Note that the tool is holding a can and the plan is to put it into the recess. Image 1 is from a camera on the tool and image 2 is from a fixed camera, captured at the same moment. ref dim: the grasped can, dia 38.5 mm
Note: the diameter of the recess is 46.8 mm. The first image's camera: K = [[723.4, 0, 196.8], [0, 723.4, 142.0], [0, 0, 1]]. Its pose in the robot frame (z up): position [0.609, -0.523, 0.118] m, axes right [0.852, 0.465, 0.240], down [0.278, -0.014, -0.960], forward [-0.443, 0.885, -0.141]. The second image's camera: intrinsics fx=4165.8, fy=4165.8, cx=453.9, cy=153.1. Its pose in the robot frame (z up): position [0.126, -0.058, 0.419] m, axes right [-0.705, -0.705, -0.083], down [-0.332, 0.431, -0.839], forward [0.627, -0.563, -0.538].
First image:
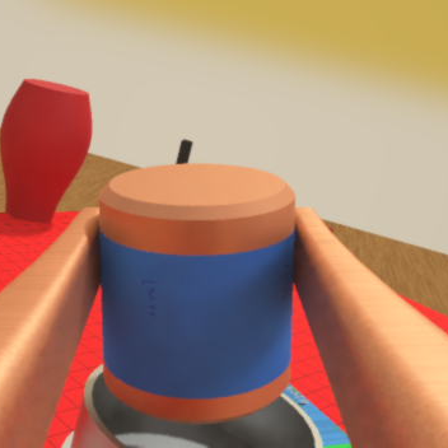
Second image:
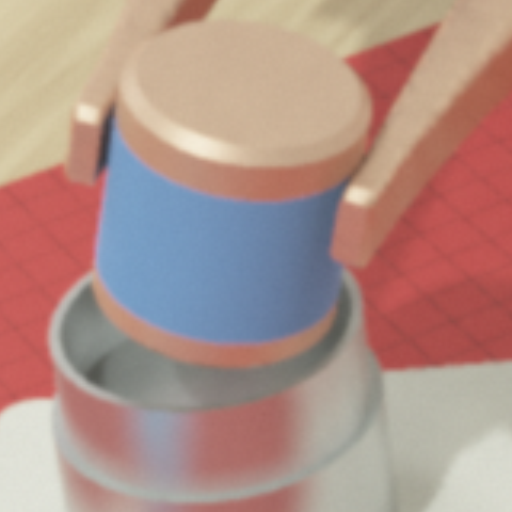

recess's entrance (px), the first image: (204, 411)
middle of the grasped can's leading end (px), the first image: (197, 377)
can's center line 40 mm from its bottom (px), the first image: (197, 190)
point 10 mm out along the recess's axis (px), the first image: (215, 367)
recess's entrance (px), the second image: (205, 318)
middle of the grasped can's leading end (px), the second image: (213, 300)
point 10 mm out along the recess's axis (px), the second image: (198, 266)
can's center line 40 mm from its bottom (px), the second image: (246, 91)
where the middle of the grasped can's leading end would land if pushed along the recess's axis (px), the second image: (217, 329)
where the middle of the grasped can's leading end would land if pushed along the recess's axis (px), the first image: (190, 402)

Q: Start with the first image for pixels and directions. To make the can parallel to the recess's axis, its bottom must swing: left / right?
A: left

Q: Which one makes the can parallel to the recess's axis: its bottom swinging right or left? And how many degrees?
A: left, 13.4°

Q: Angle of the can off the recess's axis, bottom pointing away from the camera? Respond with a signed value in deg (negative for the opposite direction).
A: 4.1

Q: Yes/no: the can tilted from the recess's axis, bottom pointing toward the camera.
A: no

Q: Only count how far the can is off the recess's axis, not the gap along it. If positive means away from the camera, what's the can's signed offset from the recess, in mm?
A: +2.2 mm
